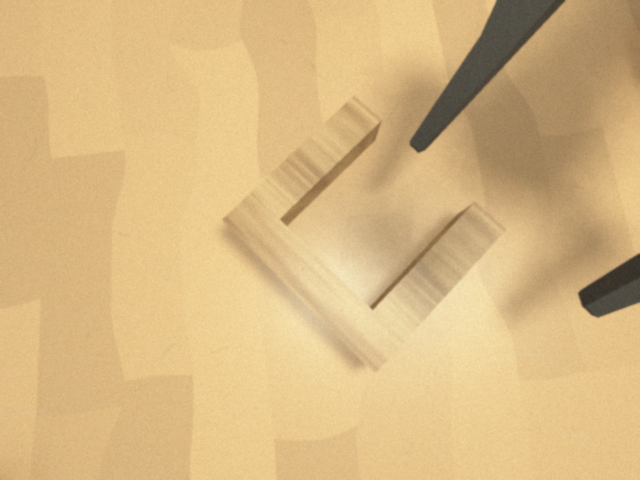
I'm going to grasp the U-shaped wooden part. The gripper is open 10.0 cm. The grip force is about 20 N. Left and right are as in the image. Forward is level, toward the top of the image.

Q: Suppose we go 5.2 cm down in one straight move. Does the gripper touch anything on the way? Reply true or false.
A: true
